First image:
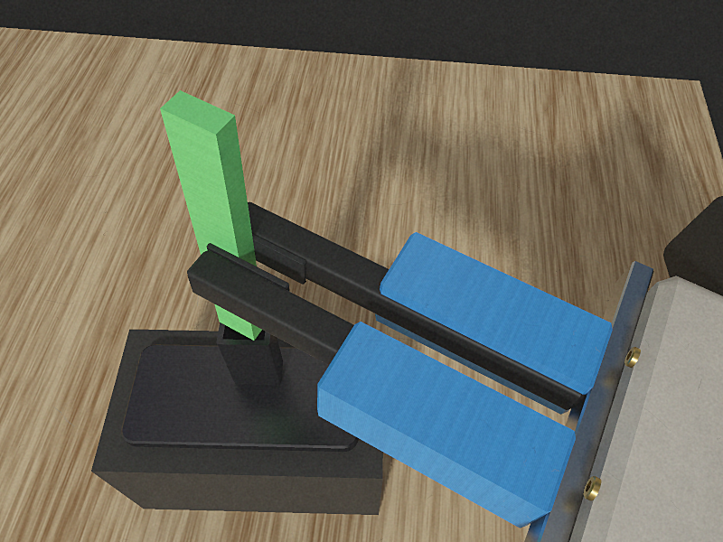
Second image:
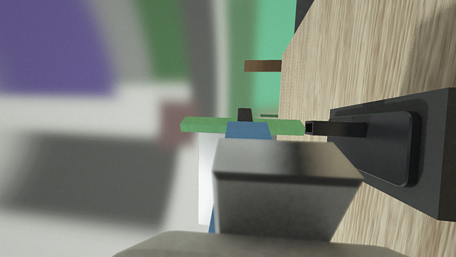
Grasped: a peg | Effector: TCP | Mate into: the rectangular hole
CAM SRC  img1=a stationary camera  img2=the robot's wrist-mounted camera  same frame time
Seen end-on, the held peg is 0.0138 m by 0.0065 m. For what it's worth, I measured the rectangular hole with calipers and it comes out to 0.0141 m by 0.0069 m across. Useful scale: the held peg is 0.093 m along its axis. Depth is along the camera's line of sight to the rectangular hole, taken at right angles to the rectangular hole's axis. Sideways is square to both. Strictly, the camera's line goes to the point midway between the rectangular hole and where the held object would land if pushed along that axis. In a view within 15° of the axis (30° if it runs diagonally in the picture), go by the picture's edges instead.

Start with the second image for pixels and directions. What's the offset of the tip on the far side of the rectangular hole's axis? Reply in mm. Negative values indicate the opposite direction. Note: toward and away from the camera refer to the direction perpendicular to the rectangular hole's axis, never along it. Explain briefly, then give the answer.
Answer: The second image: tip at (301, 127), rectangular hole at (308, 127)
The first image: tip at (242, 323), rectangular hole at (244, 330)
Let g be the gap along the axis, d the offset away from the second image's camera, and s the offset downward in the second image
s ≈ 0.1 mm
In the second image it looks 4.9 mm out along the axis: 0.95 g + 0.32 d = 4.9
In the first image it looks 0.0 mm across the axis (right is positive): -0.92 d - 0.4 s = 0.0
Solving: g = 5.2 mm, d = 0.0 mm
=> 0.0
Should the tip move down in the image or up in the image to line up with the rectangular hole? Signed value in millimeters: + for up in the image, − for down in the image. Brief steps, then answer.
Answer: Tip at (301, 127), rectangular hole at (308, 127)
Gap along the axis ≈ 5.1 mm
Pushed straight in, it lands at (308, 127)
Its miss has a component of 0.1 px down in the image
Scale that way ≈ 1.31 px/mm
Offset = 0.1 / 1.31 = 0.1 mm
=> 0.1
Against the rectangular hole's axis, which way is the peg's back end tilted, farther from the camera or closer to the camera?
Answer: Closer
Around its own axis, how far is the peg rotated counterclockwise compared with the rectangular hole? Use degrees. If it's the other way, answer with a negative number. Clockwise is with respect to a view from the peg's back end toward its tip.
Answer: -27
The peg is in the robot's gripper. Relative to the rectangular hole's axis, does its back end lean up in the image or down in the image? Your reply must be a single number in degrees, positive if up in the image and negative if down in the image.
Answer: -1
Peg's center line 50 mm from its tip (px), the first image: (223, 235)
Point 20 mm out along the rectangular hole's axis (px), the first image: (234, 300)
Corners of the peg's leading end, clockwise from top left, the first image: (230, 307), (265, 325), (254, 340), (219, 321)
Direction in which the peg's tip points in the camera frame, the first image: [-0.07, 0.54, 0.84]
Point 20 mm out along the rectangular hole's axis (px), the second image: (281, 126)
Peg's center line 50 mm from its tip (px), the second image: (236, 125)
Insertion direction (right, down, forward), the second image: [0.99, 0.04, -0.14]
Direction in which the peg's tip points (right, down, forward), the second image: [1.00, 0.03, -0.07]
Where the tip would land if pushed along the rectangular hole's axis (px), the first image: (244, 330)
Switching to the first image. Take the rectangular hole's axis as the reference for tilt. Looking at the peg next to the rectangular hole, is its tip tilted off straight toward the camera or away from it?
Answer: Its tip is tilted off away from the camera.
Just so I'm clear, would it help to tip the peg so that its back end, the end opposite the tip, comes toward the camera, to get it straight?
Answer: No
